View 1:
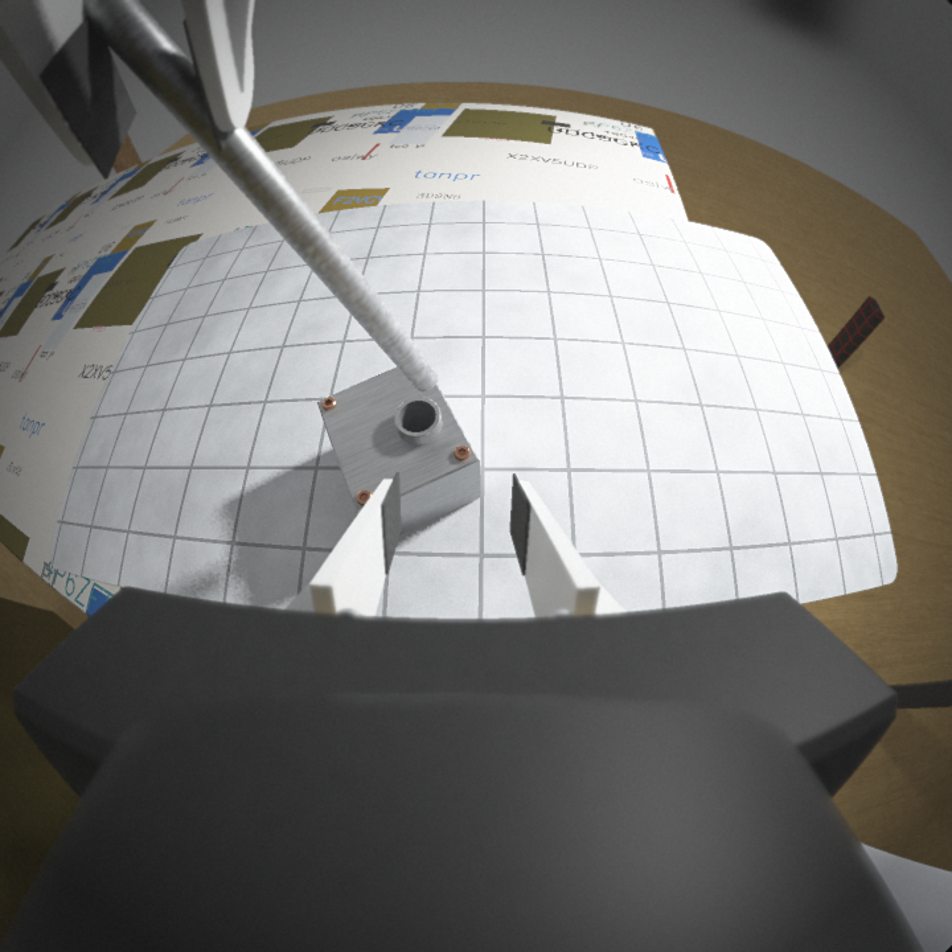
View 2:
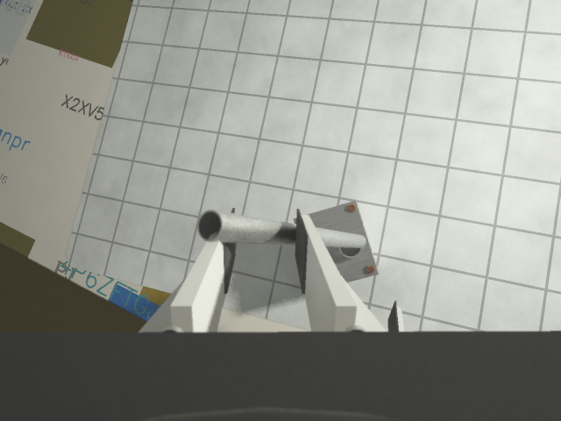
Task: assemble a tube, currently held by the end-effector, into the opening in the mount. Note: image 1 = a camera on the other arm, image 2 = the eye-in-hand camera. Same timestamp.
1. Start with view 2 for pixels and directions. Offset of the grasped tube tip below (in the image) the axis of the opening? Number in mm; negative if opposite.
-3
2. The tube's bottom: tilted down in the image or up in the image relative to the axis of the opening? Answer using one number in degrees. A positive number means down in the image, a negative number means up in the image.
0
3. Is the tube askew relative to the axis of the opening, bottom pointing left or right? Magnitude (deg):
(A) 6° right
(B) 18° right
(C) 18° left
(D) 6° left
B
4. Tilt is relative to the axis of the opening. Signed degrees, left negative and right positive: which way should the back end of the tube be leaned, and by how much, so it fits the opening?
+18°
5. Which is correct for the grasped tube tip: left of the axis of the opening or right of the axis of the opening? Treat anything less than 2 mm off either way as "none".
right
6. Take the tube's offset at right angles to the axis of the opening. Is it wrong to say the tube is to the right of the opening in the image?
No
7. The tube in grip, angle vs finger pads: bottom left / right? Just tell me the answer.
right
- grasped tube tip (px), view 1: (426, 380)
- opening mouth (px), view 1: (417, 416)
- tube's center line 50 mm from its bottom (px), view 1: (358, 297)
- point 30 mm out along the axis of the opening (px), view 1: (406, 372)
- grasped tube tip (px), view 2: (359, 241)
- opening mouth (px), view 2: (350, 246)
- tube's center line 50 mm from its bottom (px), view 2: (337, 239)
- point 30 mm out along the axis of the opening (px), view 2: (350, 245)
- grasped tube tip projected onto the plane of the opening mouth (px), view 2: (358, 242)
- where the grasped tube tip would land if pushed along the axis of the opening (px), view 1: (431, 407)
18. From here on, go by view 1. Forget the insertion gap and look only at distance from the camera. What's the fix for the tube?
Move it toward the camera.
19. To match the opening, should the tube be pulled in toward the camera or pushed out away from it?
Pulled in
